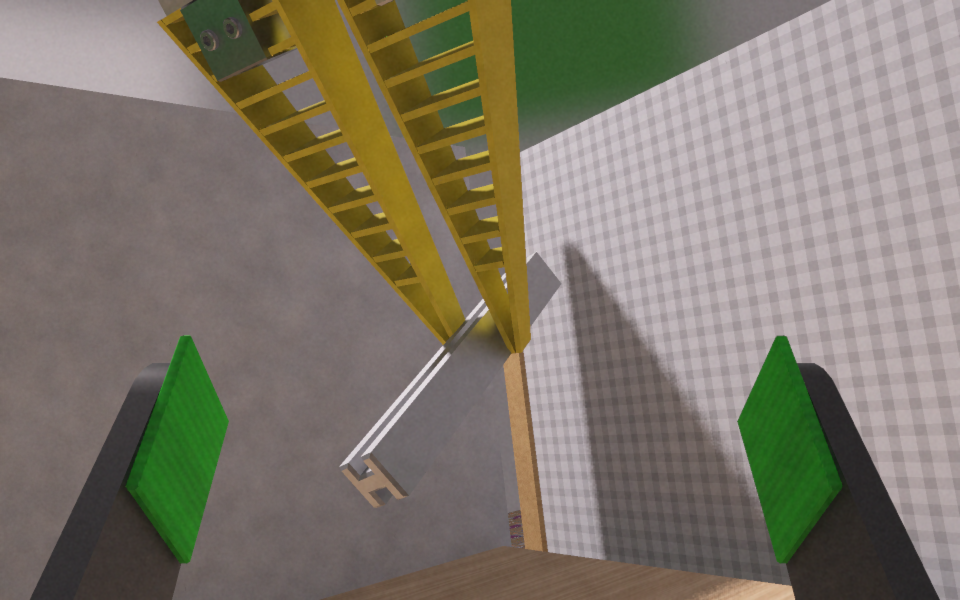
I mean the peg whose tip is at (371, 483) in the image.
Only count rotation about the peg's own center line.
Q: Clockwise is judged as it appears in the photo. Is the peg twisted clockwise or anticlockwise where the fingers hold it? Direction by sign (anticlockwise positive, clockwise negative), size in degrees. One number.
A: 19

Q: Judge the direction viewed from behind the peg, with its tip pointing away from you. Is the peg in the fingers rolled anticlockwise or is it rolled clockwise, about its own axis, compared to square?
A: clockwise

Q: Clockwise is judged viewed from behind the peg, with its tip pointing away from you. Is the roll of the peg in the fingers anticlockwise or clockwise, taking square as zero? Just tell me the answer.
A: clockwise

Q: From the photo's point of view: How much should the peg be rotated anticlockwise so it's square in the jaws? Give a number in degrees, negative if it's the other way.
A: -19
